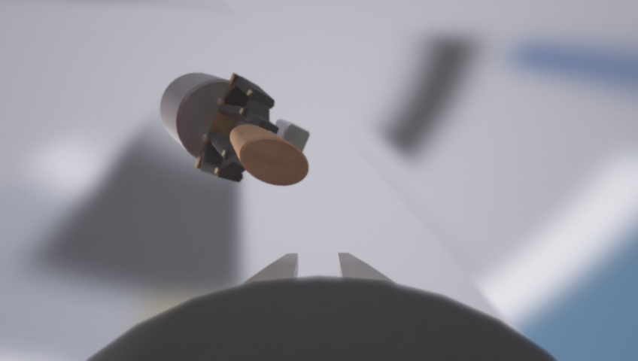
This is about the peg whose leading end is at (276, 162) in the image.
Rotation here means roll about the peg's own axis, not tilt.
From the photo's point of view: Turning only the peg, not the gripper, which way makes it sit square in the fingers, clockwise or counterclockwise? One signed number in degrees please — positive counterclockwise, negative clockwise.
-3

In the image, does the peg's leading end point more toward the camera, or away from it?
Toward
